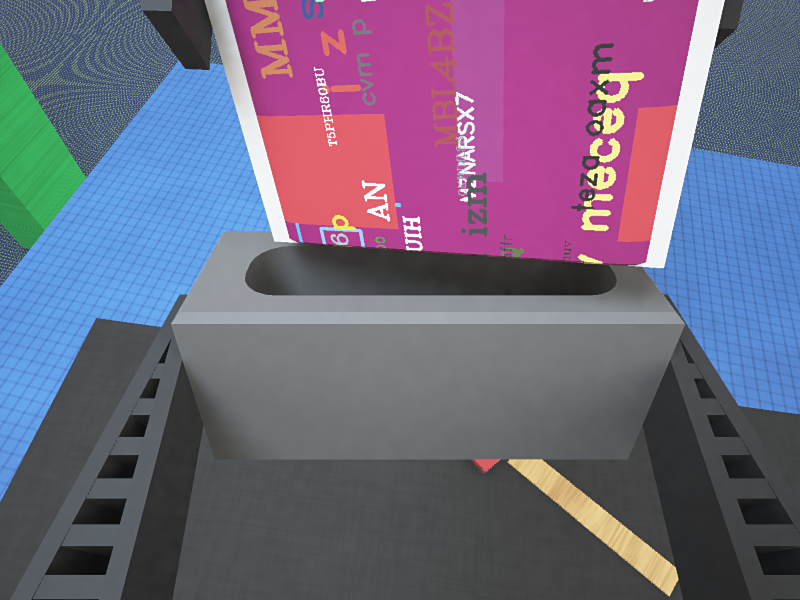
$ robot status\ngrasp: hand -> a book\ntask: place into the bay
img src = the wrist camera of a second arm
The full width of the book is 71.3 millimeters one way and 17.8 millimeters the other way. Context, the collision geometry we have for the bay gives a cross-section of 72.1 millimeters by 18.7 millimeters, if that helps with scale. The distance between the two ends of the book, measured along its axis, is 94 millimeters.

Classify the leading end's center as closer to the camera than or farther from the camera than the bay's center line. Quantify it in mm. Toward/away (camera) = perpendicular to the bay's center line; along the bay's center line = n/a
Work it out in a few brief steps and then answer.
Leading end at [457, 231], bay at [429, 268]
Gap along the axis ≈ 8.1 mm
Pushed straight in, it lands at [454, 268]
Its miss has a component of 1.9 px farther from the camera
Scale that way ≈ 2.64 px/mm
Offset = 1.9 / 2.64 = 0.7 mm
Answer: Farther, 0.7 mm
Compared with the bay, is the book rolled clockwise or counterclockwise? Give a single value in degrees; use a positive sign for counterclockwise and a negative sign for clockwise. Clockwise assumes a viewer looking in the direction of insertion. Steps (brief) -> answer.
Across its leading end, its midline runs from [294, 222] to [664, 243]
Matched to the bay, that would run from [275, 250] to [649, 211]
So it's rolled about 19° clockwise
Answer: -19
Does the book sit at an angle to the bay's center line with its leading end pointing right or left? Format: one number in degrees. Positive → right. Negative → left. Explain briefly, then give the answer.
Leading end at [457, 231]
30 mm back along its center line: [449, 59]
If it were straight, that would be at [472, 57]
The difference has a component of 22.7 px left
At about 6.5 px/mm, that's 22.7 / 6.5 = 3.5 mm
Its tail end leans asin(3.5 / 30) = 7° that way, so its leading end points right
Answer: 7
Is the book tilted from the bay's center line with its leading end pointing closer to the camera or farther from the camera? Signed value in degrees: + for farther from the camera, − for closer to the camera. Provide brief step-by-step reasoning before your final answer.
If it were straight, the book would be seen about 63° from end-on
It's seen about 62° from end-on
Its tail end leans 63 - 62 = 1° closer to the camera, so its leading end points farther from the camera
Answer: 1
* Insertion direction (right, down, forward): [0.00, 0.81, 0.59]
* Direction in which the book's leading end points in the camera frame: [0.12, 0.80, 0.59]
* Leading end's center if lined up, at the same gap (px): [431, 232]
